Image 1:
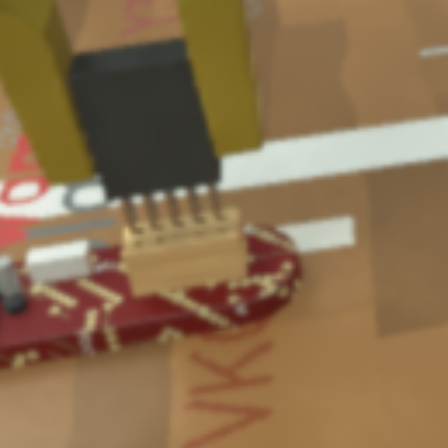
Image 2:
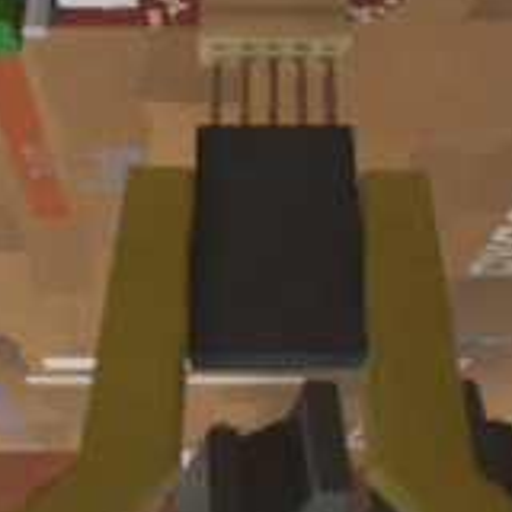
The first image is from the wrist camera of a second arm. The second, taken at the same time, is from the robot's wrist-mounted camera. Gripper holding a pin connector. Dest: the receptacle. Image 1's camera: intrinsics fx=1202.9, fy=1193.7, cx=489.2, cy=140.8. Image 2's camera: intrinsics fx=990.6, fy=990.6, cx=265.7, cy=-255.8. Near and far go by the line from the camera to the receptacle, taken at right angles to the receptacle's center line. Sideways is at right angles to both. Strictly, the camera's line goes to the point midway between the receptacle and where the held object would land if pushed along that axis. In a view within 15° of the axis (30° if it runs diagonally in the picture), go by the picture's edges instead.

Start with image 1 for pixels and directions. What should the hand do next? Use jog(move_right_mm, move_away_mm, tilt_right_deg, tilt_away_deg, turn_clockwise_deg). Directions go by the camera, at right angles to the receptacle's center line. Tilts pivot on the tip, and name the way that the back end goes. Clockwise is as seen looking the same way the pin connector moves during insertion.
jog(0.2, 0.0, 0, 0, 0)
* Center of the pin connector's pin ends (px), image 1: (176, 219)
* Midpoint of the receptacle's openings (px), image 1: (180, 229)
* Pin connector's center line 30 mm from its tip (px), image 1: (133, 64)
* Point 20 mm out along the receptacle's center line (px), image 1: (153, 130)
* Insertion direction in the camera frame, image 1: [0.08, 0.84, 0.54]
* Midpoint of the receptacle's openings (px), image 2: (274, 54)
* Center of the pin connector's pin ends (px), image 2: (273, 72)
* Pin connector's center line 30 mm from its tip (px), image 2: (276, 345)
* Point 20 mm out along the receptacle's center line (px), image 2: (276, 221)
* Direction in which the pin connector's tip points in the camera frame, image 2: [-0.01, -0.74, 0.67]
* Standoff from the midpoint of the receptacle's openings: 2.3 mm
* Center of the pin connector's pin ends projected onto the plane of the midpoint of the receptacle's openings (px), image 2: (272, 54)
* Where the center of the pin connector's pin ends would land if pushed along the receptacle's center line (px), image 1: (179, 230)

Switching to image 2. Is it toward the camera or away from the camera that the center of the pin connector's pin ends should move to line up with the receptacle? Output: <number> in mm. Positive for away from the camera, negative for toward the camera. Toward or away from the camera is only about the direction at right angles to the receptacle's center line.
0.0
